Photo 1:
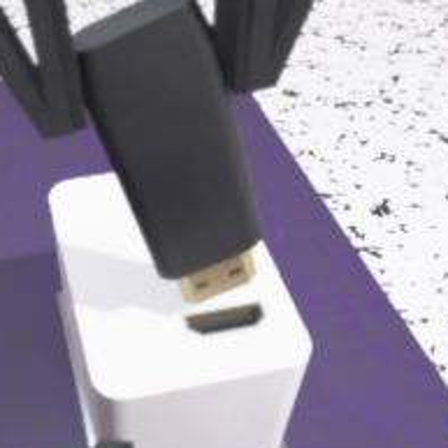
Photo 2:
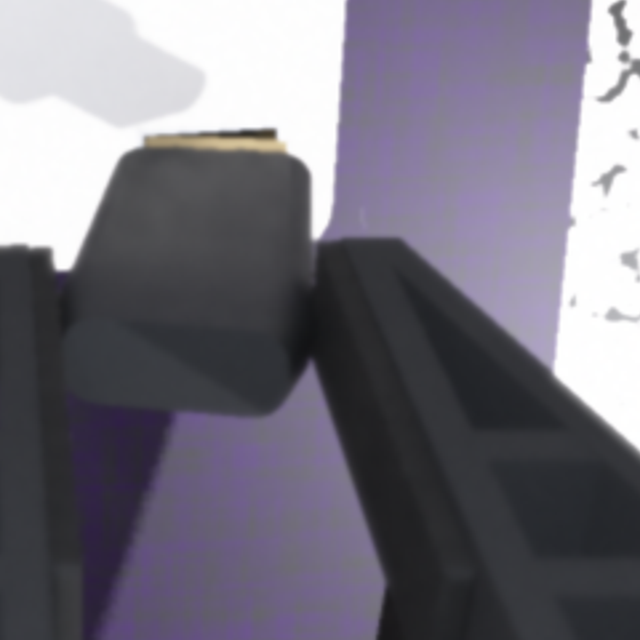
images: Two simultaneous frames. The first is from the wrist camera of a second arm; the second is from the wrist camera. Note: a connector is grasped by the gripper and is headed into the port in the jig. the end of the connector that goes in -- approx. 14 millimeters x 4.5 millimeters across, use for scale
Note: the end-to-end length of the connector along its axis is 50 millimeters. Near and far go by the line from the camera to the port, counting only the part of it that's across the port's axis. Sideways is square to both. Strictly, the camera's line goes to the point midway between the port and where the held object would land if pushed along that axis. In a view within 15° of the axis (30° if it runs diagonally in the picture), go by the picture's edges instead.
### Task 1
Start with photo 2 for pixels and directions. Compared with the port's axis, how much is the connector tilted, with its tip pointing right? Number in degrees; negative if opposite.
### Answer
+12

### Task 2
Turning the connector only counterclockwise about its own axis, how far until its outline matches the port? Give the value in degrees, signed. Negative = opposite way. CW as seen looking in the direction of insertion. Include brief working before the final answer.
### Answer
Across its tip, its midline runs from (148, 155) to (287, 160)
Matched to the port, that would run from (148, 155) to (287, 160)
So it's rolled about 0°
Answer: 0

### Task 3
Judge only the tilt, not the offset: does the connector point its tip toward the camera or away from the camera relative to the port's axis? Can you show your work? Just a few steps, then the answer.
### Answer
Tip at (217, 158)
30 mm back along its center line: (194, 266)
If it were straight, that would be at (303, 298)
The difference has a component of 71.1 px toward the camera
At about 10.34 px/mm, that's 71.1 / 10.34 = 6.9 mm
Its rear end leans asin(6.9 / 30) = 13° that way, so its tip points away from the camera
Answer: away

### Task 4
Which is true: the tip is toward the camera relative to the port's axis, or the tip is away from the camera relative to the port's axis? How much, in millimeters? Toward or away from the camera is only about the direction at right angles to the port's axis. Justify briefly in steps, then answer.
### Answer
Photo 2: tip at (217, 158), port at (210, 152)
Photo 1: tip at (220, 287), port at (225, 319)
Let g be the gap along the axis, d the offset away from photo 2's camera, and s the offset to the right in photo 2
s ≈ 0.3 mm
In photo 2 it looks 0.9 mm out along the axis: 0.45 g + 0.89 d = 0.9
In photo 1 it looks 5.7 mm out along the axis: 0.65 g - 0.45 d + 0.6 s = 5.7
Solving: g = 6.8 mm, d = -2.4 mm
Answer: toward, 2.4 mm
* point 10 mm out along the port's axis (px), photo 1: (231, 282)
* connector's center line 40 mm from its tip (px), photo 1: (154, 87)
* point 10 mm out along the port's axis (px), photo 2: (233, 190)
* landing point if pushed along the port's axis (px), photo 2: (202, 133)
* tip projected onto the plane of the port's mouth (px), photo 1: (217, 311)

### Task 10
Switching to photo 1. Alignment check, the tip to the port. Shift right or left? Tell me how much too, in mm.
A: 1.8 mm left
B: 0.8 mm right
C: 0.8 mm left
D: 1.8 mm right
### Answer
D

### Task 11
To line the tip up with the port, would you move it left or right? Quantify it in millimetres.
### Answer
right, 1.8 mm

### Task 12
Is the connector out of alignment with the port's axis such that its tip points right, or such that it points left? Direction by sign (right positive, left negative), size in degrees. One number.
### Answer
+18
